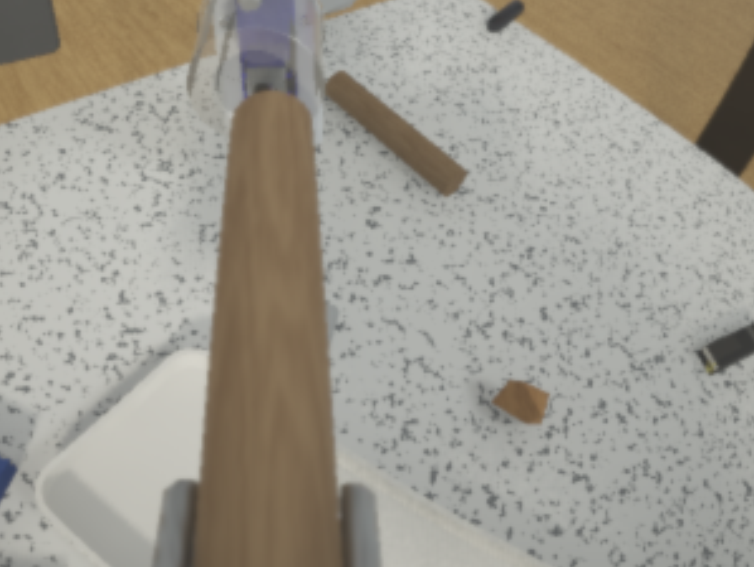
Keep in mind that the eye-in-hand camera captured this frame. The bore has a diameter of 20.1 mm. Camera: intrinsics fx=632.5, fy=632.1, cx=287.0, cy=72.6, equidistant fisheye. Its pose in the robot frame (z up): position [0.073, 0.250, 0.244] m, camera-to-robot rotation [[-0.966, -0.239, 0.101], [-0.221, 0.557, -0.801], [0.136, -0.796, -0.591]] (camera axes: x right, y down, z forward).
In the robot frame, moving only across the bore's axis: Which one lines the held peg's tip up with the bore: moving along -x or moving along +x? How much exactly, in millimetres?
+x, 4.6 mm
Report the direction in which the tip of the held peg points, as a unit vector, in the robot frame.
[0.22, -0.97, -0.09]
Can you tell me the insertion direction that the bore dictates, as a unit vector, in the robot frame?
[0.20, -0.98, -0.09]
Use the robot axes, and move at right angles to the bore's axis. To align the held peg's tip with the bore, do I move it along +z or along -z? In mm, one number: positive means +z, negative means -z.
1.6
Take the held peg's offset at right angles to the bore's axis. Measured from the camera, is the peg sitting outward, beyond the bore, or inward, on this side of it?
Outward
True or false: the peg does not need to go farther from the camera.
True
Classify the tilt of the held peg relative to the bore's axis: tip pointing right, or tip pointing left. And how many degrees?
left, 1.1°
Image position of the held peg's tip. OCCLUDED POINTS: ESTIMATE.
(271,125)
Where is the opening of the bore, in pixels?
(255,89)
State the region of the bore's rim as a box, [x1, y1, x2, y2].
[215, 54, 295, 121]
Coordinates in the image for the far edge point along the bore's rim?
(253,121)
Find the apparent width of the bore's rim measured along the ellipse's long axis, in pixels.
81 px
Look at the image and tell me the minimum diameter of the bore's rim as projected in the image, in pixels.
67 px
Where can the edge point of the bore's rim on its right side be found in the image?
(295,92)
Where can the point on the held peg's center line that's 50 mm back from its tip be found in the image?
(269,294)
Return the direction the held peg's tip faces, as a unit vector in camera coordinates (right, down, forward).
[-0.01, -0.52, 0.85]
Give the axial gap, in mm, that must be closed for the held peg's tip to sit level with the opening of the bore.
11.9 mm
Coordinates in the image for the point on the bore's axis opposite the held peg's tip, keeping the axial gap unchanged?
(252,117)
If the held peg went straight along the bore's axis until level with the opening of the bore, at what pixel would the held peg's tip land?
(273,96)
